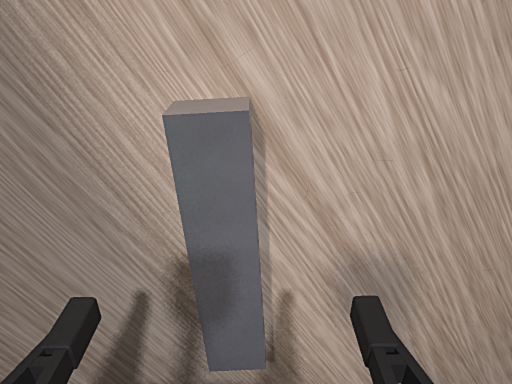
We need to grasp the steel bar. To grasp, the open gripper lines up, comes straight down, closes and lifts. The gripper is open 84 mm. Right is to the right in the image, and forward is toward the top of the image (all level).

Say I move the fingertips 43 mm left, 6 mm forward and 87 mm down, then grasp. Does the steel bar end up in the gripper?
No.
